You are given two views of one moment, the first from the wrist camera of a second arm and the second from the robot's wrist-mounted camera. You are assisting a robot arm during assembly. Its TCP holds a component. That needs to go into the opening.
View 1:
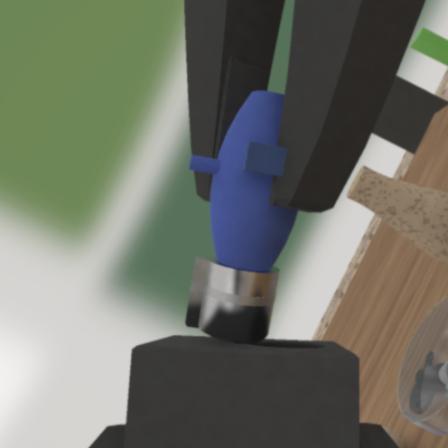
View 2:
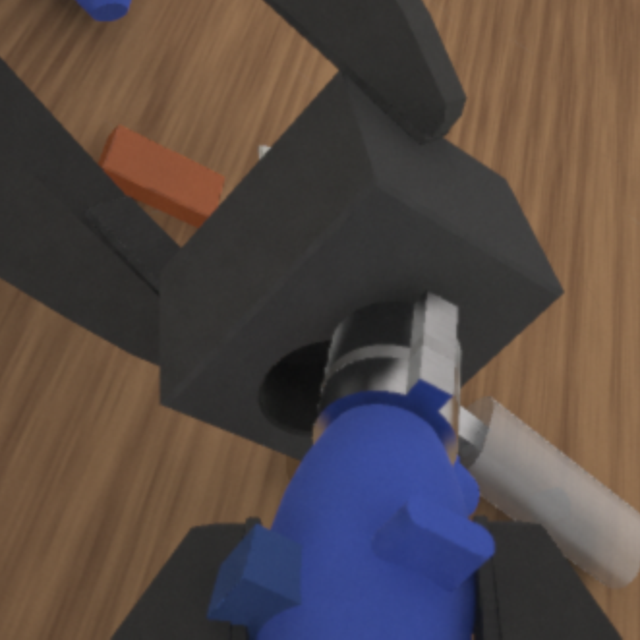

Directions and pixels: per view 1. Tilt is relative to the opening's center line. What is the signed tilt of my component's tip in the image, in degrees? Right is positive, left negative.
-8°

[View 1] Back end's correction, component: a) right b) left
b

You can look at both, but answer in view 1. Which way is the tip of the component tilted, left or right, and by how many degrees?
Left, 8 degrees

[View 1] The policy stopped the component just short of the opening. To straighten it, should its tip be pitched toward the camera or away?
Its tip should be pitched toward the camera.

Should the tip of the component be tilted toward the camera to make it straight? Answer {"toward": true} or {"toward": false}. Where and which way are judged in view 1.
{"toward": true}

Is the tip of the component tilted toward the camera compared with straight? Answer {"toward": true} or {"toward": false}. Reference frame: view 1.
{"toward": false}

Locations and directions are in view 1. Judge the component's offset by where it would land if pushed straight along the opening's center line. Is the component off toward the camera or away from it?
away

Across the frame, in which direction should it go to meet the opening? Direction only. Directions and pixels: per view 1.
right

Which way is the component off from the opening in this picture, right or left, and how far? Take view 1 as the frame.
Left, 13.5 mm

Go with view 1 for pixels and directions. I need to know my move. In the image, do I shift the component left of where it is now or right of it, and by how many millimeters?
Right of it, 13.5 mm

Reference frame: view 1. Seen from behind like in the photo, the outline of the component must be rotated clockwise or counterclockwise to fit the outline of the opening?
clockwise
